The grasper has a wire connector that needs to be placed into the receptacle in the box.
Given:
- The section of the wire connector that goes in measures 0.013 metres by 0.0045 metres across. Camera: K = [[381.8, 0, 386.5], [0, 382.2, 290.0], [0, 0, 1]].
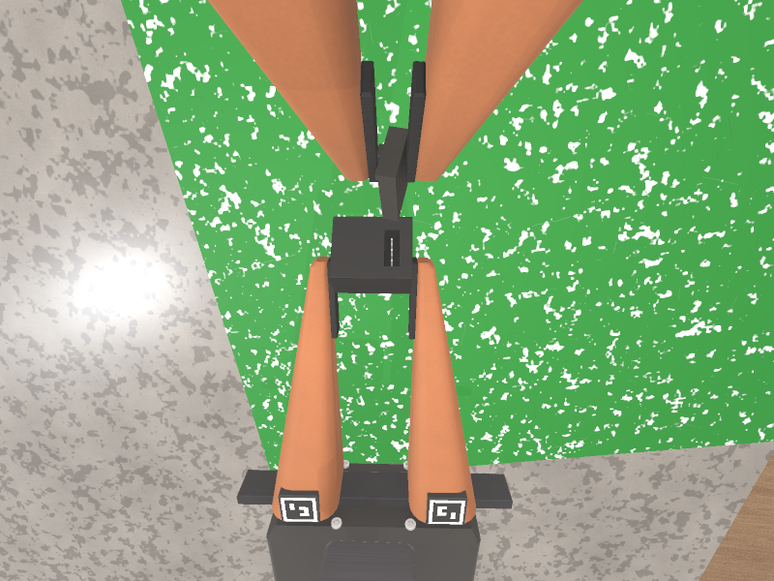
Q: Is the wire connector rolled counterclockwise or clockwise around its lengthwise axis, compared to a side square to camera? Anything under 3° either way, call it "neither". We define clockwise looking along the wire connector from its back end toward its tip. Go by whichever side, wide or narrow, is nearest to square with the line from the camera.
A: clockwise
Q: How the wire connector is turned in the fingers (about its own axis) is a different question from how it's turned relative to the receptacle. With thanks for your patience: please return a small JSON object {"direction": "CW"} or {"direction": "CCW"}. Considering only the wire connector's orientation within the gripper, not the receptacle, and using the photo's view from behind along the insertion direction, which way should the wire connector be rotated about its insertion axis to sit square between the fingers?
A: {"direction": "CCW"}
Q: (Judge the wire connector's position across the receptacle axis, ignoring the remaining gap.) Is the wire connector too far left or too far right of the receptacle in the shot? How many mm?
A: Right, 0.9 mm
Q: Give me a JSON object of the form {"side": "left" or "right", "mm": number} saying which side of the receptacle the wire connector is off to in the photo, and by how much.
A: {"side": "right", "mm": 0.9}
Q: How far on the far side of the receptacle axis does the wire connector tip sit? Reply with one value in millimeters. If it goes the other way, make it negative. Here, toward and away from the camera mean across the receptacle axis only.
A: 4.3
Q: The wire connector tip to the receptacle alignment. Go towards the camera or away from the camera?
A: towards
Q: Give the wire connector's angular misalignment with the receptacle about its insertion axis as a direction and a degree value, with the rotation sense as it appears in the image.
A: clockwise 13 deg
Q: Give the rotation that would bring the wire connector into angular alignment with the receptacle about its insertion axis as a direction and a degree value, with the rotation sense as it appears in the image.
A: anticlockwise 13 deg
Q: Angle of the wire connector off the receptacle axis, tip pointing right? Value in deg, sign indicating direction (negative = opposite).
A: 3
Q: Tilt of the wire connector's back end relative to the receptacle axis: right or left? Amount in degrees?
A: 3° left
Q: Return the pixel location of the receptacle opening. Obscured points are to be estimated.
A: (391, 247)
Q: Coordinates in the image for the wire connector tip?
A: (395, 201)
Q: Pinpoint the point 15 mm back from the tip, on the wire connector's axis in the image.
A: (393, 168)
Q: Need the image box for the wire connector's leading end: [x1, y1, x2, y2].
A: [382, 181, 408, 221]
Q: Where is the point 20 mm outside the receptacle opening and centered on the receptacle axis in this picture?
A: (392, 218)
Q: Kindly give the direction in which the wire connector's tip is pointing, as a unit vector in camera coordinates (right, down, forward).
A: [0.06, 0.33, 0.94]
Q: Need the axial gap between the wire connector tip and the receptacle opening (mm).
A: 22.4
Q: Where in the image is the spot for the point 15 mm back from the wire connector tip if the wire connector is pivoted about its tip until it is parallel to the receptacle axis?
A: (396, 168)
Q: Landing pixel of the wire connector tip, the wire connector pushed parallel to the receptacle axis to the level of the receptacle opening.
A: (394, 236)
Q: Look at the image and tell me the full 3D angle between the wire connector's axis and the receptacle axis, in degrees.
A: 3
